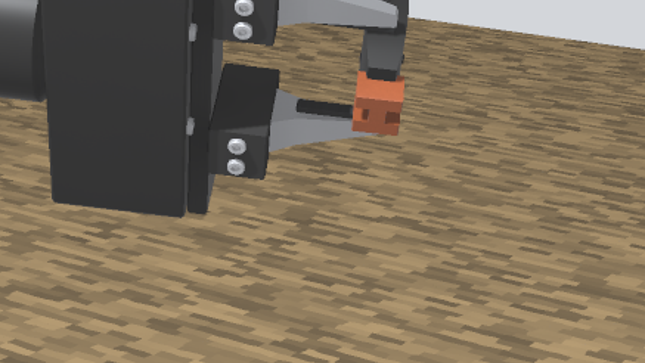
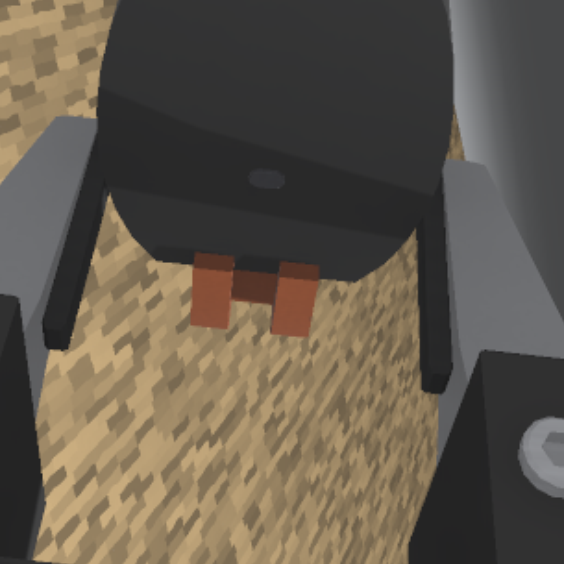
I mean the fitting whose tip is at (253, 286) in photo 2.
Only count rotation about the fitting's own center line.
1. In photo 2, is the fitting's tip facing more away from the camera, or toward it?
Away
